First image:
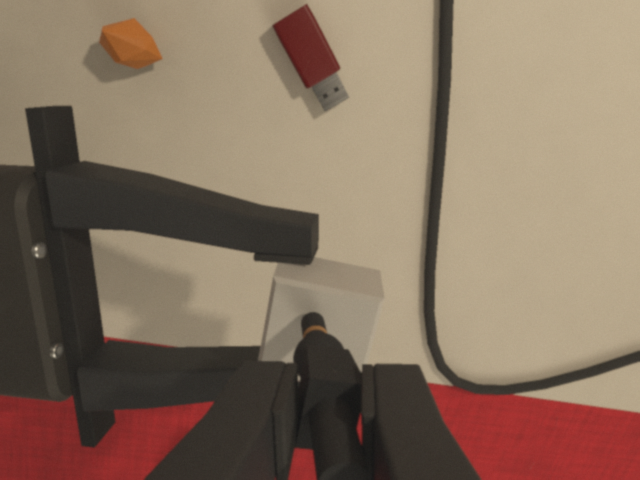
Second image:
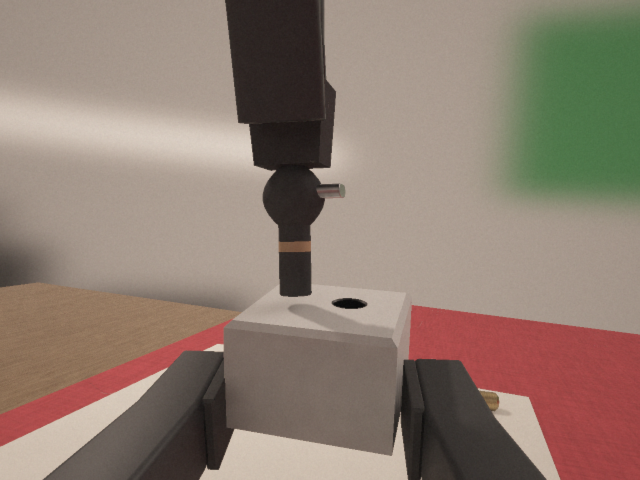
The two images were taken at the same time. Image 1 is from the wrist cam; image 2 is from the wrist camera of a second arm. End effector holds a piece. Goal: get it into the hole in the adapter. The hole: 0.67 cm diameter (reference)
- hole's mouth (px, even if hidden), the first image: (323, 352)
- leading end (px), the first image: (312, 322)
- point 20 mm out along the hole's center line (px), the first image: (319, 397)
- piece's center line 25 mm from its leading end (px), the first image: (322, 372)
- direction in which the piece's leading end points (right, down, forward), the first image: [-0.10, -0.28, 0.95]
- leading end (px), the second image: (295, 294)
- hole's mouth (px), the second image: (349, 303)
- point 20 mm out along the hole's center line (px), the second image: (352, 205)
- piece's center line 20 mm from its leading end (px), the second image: (293, 193)
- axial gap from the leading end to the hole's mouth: 2.2 mm
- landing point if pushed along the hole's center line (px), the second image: (295, 305)
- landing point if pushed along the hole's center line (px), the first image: (313, 318)
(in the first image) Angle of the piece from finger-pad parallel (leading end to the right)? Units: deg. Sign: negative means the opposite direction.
-10.7
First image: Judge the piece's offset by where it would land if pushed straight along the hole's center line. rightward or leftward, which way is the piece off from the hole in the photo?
leftward
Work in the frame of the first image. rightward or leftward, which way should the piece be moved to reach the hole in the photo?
rightward
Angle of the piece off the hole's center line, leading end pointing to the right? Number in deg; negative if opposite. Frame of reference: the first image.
-8.4
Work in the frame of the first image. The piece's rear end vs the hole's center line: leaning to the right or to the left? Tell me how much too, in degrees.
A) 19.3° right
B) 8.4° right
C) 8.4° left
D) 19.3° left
B
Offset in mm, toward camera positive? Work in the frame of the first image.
10.4 mm
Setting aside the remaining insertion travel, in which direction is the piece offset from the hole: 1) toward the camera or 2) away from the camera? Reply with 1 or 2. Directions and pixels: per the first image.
1
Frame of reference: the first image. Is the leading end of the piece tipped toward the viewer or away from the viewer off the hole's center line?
away
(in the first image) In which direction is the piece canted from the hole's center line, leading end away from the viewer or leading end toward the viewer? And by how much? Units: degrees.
3.7° away
